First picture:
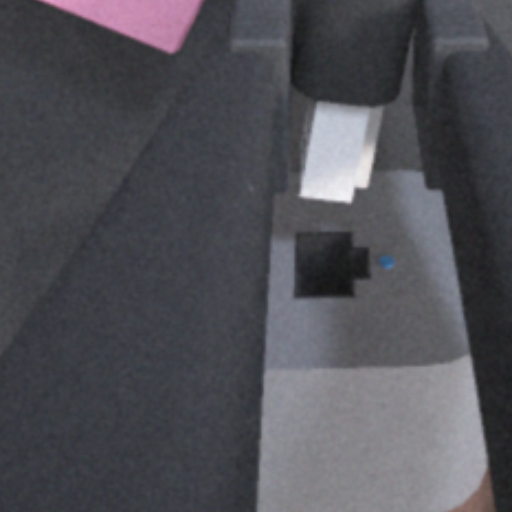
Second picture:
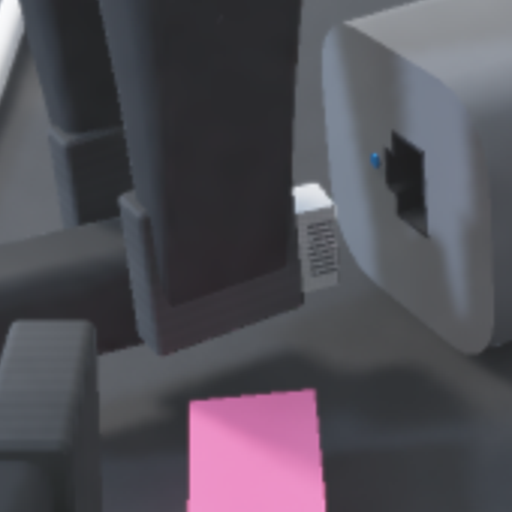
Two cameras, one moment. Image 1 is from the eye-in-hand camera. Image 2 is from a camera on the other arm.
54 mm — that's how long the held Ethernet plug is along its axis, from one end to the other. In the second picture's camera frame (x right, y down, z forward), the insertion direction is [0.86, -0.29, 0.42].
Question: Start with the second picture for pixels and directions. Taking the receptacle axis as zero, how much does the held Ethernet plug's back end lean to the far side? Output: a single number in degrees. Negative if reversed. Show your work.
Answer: If it were straight, the held Ethernet plug would be seen about 67° from end-on
It's seen about 74° from end-on
Its back end leans 74 - 67 = 7° to the far side, so its tip points to the near side
Answer: 7
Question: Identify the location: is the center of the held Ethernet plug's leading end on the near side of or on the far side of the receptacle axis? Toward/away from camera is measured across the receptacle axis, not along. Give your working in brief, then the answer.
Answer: The second picture: tip at (329, 233), receptacle at (409, 184)
The first picture: tip at (325, 172), receptacle at (324, 264)
Let g be the gap along the axis, d the offset away from the second picture's camera, and s the offset downward in the second picture
s ≈ 2.6 mm
In the second picture it looks 11.8 mm out along the axis: 0.9 g + 0.44 d = 11.8
In the first picture it looks 0.1 mm across the axis (right is positive): 0.84 d - 0.54 s = 0.1
Solving: g = 12.2 mm, d = 1.8 mm
Answer: far side
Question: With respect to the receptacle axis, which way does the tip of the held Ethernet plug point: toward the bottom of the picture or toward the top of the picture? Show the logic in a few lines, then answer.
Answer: Tip at (329, 233)
30 mm back along its center line: (102, 286)
If it were straight, that would be at (115, 307)
The difference has a component of 23.4 px toward the top of the picture
At about 8.17 px/mm, that's 23.4 / 8.17 = 2.9 mm
Its back end leans asin(2.9 / 30) = 6° that way, so its tip points toward the bottom of the picture
Answer: down
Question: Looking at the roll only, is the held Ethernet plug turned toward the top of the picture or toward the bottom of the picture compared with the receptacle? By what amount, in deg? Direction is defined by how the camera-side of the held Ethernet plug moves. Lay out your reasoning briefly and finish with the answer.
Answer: Across its tip, its midline runs from (326, 193) to (332, 271)
Matched to the receptacle, that would run from (326, 193) to (332, 271)
So it's rolled about 0°
Answer: 0°
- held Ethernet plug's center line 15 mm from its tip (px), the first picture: (343, 76)
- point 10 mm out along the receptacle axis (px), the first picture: (324, 202)
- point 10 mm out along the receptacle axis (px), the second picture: (343, 206)
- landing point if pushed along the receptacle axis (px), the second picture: (410, 204)
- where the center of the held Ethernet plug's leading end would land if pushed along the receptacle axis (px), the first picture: (324, 248)
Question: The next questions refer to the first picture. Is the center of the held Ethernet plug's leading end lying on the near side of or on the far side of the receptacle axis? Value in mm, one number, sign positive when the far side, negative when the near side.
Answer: 3.1
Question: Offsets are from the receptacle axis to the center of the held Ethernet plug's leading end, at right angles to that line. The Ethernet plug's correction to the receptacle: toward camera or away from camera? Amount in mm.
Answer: Toward camera, 3.1 mm.
